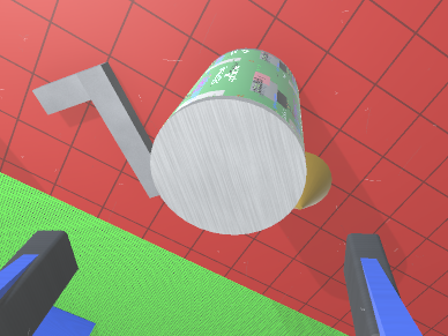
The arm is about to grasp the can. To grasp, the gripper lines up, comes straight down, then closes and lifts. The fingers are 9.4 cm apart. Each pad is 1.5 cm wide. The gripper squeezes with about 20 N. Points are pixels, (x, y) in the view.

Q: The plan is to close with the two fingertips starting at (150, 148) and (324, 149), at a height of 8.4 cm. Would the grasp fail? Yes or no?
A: No
